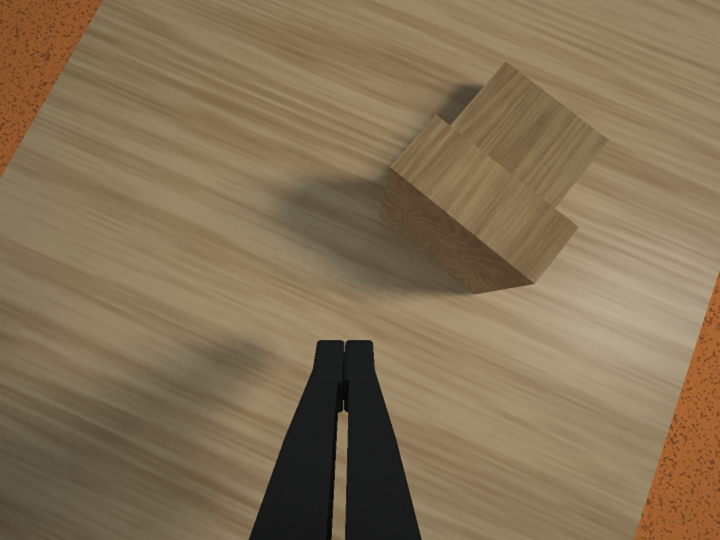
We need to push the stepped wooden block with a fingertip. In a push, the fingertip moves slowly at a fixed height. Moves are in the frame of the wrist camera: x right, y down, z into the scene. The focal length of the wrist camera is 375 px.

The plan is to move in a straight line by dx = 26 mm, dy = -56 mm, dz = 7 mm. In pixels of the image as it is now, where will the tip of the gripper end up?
[426, 176]

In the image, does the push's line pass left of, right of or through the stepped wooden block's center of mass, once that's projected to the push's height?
Left of it

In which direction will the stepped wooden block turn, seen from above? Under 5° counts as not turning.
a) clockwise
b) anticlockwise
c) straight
a
